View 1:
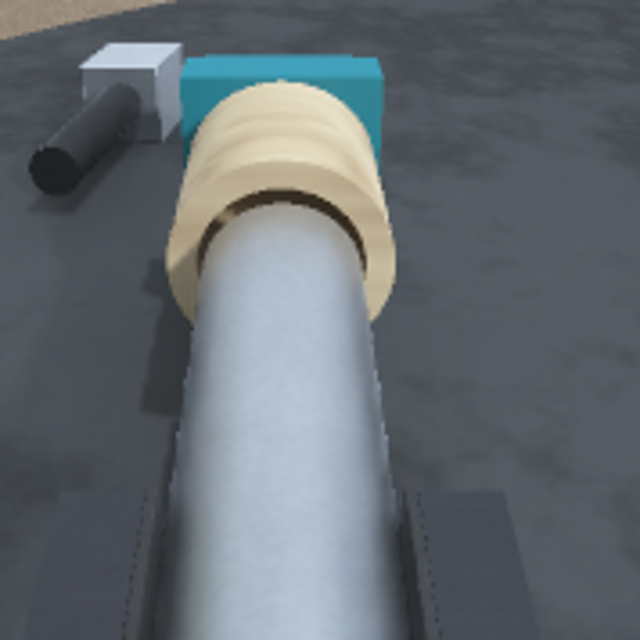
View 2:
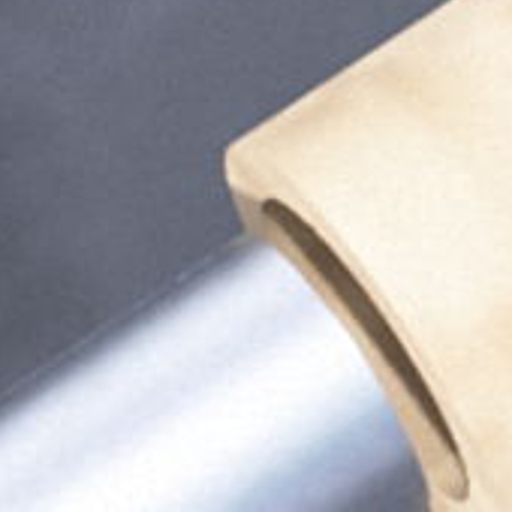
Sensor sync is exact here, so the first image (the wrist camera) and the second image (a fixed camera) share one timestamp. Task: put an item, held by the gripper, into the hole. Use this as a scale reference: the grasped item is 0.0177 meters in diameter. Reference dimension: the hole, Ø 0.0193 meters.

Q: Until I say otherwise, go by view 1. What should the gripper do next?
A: It's lined up and straight, so slide it straight in.
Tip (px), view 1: (282, 275)
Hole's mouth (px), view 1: (281, 266)
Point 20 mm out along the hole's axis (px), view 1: (281, 365)
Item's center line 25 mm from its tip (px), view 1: (282, 411)
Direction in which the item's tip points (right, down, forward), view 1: [0.00, -0.64, 0.77]
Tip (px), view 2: (334, 373)
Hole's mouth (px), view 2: (364, 350)
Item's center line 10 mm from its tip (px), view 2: (177, 479)
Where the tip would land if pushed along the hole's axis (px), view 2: (366, 352)
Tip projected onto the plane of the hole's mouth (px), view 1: (282, 266)
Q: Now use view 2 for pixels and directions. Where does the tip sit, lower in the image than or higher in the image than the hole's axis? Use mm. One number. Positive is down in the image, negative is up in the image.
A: 0.1
